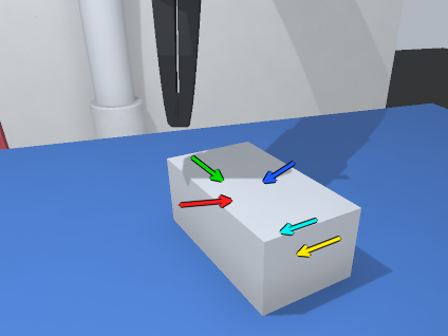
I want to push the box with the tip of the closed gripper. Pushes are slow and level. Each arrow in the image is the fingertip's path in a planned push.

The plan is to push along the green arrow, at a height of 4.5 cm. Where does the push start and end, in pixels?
From (192, 157) to (221, 179)

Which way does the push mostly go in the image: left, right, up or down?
right

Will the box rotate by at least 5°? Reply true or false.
false
